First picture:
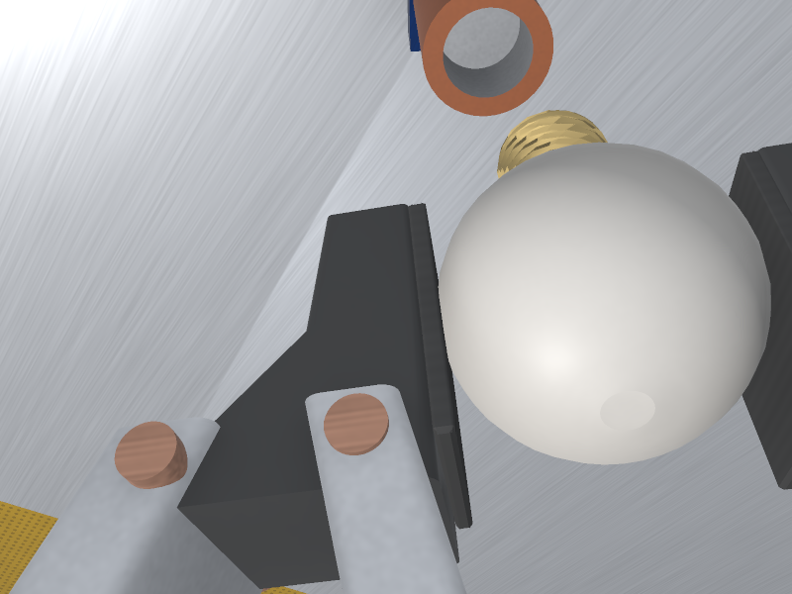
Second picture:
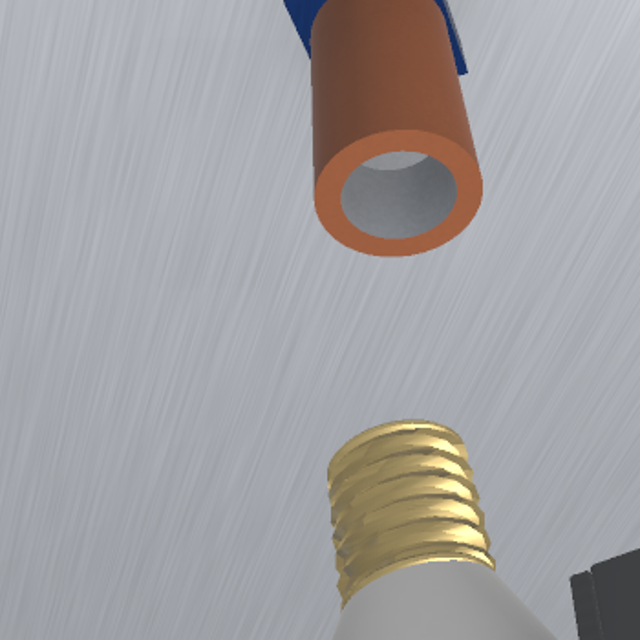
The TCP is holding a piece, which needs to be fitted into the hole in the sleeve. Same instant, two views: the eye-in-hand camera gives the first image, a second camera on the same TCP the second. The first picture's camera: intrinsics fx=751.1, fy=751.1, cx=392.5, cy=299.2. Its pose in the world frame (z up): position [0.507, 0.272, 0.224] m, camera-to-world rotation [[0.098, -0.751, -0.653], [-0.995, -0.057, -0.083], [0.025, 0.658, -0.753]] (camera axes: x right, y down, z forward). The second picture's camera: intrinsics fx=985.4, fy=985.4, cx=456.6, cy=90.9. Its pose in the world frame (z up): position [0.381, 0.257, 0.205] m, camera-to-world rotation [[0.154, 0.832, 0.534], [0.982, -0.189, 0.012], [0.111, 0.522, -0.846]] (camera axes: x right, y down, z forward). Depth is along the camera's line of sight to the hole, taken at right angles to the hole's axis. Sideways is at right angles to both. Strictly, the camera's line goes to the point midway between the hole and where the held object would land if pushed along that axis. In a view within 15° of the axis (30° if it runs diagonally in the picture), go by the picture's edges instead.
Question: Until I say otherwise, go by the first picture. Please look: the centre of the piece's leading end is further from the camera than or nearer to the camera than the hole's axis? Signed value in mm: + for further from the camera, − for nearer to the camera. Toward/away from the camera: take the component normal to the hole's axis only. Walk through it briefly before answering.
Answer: The first picture: leading end at [552, 160], hole at [487, 54]
The second picture: leading end at [396, 460], hole at [399, 196]
Let g be the gap along the axis, d the offset away from the first picture's camera, and s the offset to the right in the first picture
s ≈ 2.8 mm
In the first picture it looks 15.0 mm out along the axis: 0.35 g + 0.94 d - 0.03 s = 15.0
In the second picture it looks 25.1 mm out along the axis: 0.67 g - 0.6 d + 0.44 s = 25.1
Solving: g = 37.5 mm, d = 2.1 mm
Final answer: 2.1

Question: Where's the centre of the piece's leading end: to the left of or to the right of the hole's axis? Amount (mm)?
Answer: 2.8 mm right

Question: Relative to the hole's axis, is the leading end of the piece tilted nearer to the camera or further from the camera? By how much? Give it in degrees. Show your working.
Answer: If it were straight, the piece would be seen about 29° from end-on
It's seen about 26° from end-on
Its back end leans 29 - 26 = 3° nearer to the camera, so its leading end points further from the camera
Final answer: 3 deg further

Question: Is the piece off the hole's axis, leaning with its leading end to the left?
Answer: No
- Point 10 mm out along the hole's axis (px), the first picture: [496, 76]
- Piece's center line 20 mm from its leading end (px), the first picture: [576, 241]
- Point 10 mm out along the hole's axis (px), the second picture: [406, 252]
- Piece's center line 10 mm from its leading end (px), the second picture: [414, 560]
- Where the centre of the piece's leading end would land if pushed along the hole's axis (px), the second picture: [372, 199]
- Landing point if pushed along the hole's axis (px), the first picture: [508, 58]

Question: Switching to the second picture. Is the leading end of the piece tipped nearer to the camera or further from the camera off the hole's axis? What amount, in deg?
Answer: 1 deg nearer

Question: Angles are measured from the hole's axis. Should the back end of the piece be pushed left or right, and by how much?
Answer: Left, 4°

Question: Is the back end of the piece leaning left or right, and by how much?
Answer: Right, 4°
